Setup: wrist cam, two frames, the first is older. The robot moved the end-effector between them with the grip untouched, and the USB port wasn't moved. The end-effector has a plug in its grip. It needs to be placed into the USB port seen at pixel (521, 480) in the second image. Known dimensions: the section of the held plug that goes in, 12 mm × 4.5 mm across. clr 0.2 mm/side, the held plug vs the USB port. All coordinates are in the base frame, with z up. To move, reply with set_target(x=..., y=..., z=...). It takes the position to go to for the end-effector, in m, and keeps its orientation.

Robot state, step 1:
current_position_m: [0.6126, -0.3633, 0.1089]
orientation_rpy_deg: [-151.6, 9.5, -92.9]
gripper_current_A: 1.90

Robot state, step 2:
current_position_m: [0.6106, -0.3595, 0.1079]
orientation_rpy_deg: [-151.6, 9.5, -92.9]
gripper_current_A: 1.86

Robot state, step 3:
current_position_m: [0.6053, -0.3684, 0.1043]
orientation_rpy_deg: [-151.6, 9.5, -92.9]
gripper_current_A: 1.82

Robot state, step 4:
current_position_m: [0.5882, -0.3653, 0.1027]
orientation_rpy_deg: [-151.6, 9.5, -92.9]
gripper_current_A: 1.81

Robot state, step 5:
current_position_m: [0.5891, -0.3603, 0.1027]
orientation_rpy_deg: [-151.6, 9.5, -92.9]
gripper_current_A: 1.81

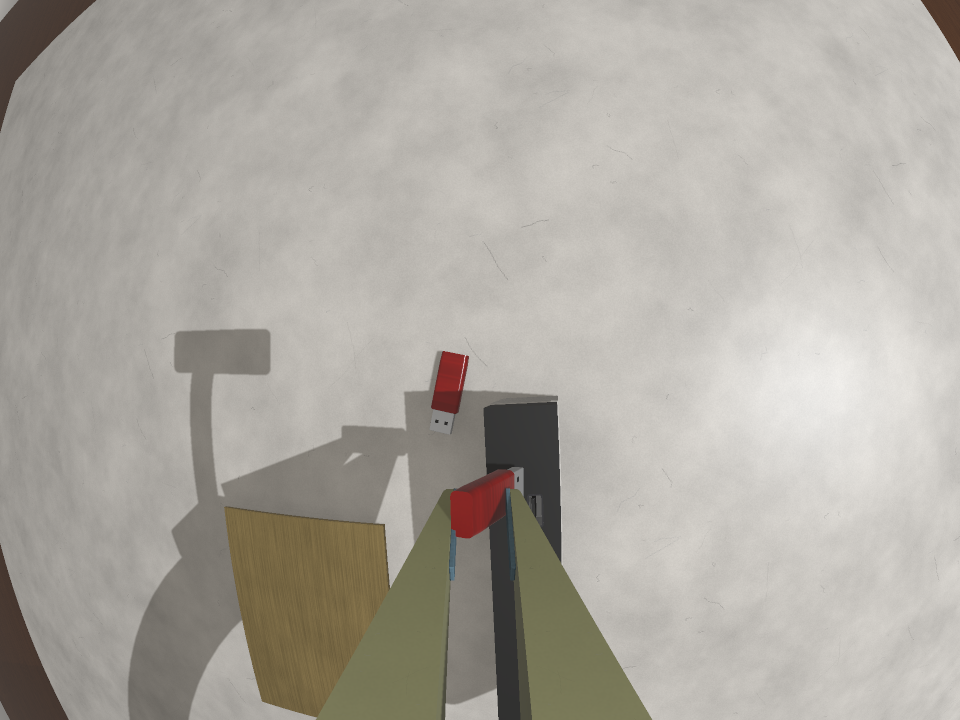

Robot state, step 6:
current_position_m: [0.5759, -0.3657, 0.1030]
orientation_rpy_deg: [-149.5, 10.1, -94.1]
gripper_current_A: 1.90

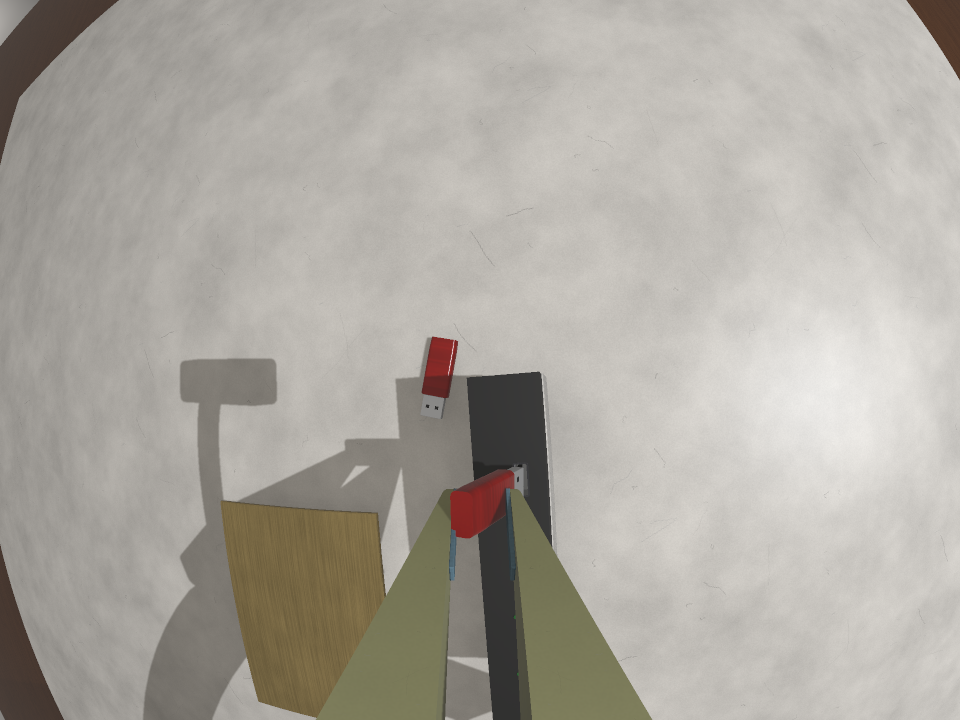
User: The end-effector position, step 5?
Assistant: [0.5891, -0.3603, 0.1027]
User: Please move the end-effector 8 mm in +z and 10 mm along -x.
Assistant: set_target(x=0.5659, y=-0.3657, z=0.1110)
